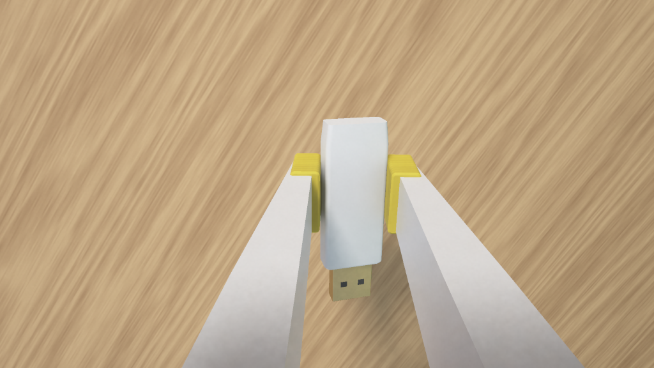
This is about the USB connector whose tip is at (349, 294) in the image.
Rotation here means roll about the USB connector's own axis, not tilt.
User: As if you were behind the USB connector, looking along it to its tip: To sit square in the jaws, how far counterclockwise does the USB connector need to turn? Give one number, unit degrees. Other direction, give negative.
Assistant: -15.4
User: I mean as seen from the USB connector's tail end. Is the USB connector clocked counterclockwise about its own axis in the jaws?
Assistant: Yes
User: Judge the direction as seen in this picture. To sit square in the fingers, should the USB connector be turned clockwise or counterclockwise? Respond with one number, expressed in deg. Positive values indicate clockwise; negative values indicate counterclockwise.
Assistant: 15.4
